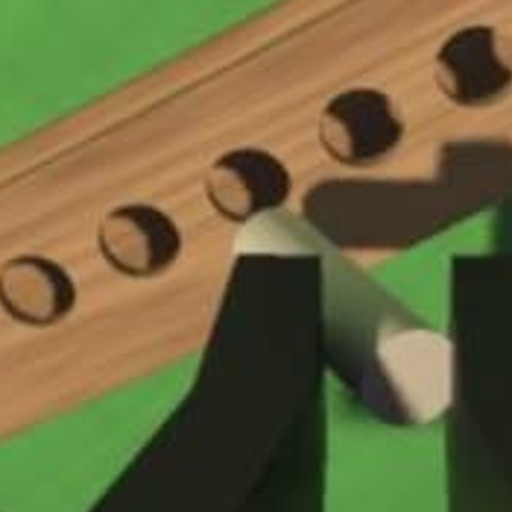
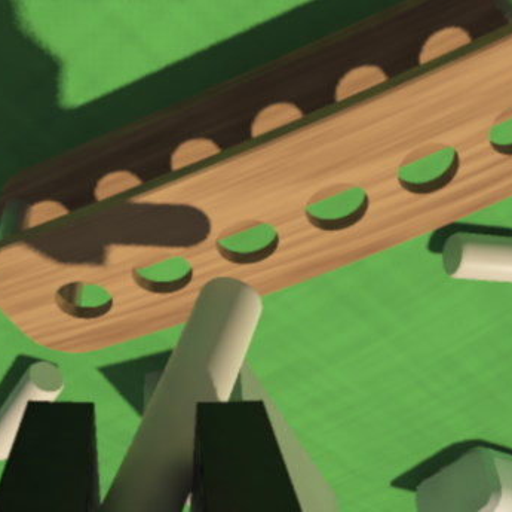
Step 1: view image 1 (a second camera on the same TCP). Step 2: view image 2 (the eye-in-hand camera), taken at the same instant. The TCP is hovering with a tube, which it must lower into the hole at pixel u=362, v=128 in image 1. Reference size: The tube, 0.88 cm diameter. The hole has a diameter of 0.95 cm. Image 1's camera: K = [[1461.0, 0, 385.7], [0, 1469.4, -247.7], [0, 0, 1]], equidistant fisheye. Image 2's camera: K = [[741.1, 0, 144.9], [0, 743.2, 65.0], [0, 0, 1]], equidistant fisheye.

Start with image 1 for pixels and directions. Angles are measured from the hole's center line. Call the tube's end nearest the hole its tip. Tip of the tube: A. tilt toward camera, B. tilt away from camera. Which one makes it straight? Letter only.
A
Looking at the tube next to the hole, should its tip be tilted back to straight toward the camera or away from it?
Its tip should be tilted back toward the camera.
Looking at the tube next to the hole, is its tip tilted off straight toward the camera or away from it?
Its tip is tilted off away from the camera.
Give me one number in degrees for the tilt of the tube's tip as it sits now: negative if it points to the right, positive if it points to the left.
+20°
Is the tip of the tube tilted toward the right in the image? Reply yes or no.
no
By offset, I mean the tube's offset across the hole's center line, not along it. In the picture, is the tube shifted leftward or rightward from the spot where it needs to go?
It's shifted leftward.
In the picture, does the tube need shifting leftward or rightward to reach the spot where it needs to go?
It needs shifting rightward.
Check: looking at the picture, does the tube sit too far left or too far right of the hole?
Too far left
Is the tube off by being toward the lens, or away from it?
Away from the lens, 9.1 mm.
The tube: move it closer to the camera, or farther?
Closer
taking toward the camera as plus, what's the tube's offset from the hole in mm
-9.1 mm
